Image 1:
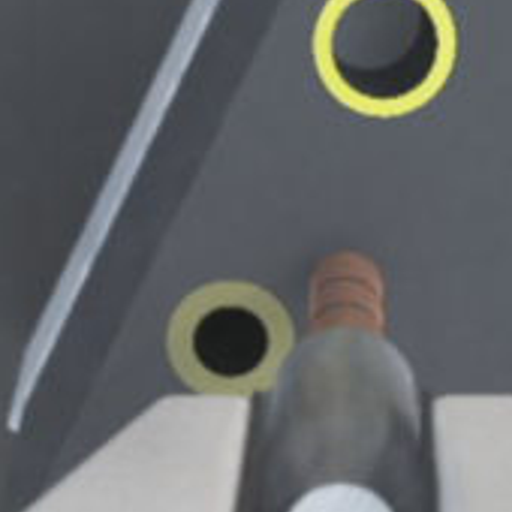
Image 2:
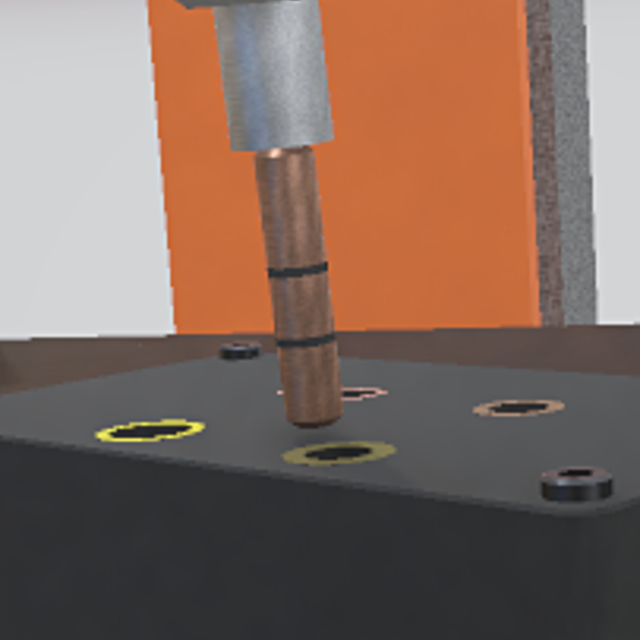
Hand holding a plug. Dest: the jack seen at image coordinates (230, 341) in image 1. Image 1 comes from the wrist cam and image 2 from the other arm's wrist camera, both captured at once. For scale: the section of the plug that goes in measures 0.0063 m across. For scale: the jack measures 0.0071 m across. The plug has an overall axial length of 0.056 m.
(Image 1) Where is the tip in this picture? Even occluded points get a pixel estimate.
(345, 283)

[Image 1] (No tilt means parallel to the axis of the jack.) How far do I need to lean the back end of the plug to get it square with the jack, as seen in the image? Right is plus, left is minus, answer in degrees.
5°

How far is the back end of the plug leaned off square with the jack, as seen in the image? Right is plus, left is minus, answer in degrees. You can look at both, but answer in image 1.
-5°

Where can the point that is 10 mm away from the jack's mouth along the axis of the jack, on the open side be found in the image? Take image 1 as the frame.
(233, 379)

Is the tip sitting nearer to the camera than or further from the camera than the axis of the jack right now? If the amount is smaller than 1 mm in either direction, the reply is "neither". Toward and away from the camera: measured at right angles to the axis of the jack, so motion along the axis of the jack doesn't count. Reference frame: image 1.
nearer

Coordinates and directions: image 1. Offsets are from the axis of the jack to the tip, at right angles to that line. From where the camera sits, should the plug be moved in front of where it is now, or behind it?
behind

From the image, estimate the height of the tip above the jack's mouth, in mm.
1.3

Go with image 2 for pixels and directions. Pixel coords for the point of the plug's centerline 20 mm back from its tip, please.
(293, 239)

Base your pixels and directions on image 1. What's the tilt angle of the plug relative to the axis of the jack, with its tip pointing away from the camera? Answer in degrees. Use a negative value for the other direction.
2

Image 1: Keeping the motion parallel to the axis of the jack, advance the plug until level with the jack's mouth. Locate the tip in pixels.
(344, 278)

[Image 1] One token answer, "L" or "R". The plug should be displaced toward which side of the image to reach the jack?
L

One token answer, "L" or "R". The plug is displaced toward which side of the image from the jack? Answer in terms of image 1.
R

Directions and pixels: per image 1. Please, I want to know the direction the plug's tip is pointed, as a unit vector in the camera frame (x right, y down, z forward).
[-0.01, -0.40, 0.92]

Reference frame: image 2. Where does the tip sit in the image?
(316, 423)

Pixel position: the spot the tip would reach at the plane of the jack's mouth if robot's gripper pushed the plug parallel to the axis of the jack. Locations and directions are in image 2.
(316, 434)

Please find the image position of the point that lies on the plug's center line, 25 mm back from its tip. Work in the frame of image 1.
(343, 373)

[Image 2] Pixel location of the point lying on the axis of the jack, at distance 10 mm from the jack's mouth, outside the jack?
(332, 355)

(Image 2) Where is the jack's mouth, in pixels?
(338, 453)
